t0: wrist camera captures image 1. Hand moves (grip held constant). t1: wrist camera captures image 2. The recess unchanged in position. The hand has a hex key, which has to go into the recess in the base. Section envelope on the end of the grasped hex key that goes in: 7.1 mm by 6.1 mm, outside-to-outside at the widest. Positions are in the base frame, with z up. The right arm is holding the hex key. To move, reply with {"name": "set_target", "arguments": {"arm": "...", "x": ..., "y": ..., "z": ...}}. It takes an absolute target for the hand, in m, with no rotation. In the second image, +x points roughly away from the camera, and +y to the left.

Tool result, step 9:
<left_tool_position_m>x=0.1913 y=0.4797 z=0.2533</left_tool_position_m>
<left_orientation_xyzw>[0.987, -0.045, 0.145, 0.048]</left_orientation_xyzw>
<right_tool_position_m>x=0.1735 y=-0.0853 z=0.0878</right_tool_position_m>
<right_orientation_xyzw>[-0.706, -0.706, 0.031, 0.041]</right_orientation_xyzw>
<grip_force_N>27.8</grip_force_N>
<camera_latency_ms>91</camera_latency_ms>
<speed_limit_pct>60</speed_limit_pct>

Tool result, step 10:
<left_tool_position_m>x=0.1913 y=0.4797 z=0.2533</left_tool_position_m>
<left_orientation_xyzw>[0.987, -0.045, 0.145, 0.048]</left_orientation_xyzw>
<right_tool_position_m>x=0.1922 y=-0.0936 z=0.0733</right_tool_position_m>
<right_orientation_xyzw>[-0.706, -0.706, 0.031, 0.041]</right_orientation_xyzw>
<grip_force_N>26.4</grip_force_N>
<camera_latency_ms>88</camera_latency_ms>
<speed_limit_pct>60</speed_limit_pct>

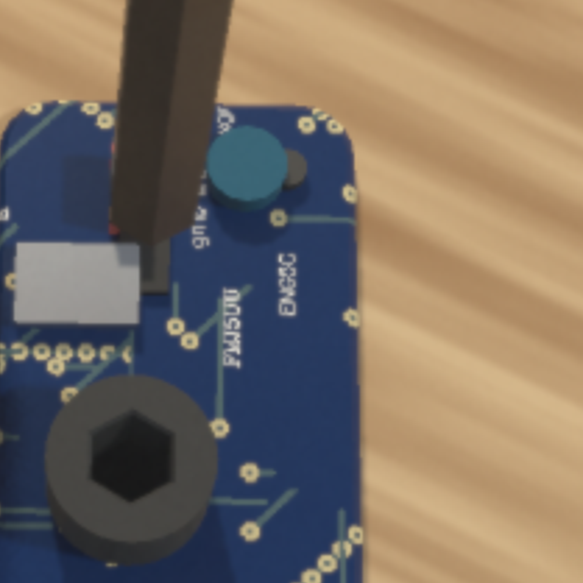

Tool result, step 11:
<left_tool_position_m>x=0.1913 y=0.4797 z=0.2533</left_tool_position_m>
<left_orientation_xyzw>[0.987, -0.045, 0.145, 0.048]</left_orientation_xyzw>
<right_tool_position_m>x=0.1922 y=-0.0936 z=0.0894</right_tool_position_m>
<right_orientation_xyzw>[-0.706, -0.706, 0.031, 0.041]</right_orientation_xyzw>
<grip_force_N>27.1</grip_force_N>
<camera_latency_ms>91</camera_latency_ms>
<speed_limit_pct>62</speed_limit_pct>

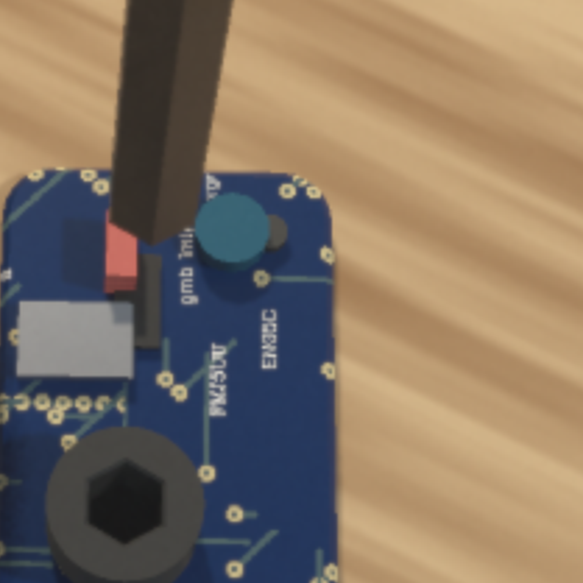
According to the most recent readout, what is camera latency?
91 ms

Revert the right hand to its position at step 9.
{"name": "set_target", "arguments": {"arm": "right", "x": 0.1735, "y": -0.0853, "z": 0.0878}}

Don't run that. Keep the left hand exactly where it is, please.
{"name": "set_target", "arguments": {"arm": "left", "x": 0.1913, "y": 0.4797, "z": 0.2533}}
